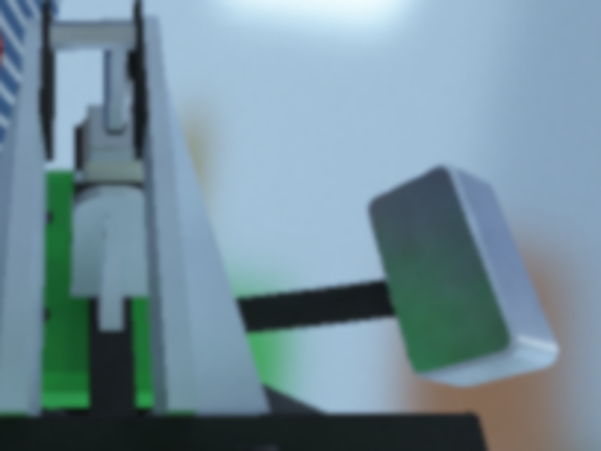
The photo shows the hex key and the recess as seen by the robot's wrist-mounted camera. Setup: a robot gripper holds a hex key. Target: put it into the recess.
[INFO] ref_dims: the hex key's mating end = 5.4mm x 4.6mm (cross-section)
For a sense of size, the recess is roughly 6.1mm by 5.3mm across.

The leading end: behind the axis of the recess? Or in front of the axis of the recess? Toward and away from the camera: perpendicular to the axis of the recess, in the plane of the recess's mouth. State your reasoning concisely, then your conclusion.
Leading end at (114, 120), recess at (114, 125)
Gap along the axis ≈ 11.1 mm
Pushed straight in, it lands at (113, 142)
Its miss has a component of 16.5 px toward the viewer
Scale that way ≈ 3.92 px/mm
Offset = 16.5 / 3.92 = 4.2 mm
Answer: In front
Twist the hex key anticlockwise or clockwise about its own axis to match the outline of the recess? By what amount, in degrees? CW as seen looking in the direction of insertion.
Unclear from this view: probably between 29° clockwise and 5° anticlockwise. A closer look or another angle would help.
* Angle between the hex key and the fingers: 89°
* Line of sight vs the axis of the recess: 26°
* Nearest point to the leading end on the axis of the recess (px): (115, 103)
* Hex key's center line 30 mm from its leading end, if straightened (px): (118, 46)
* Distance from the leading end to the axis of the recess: 4.2 mm
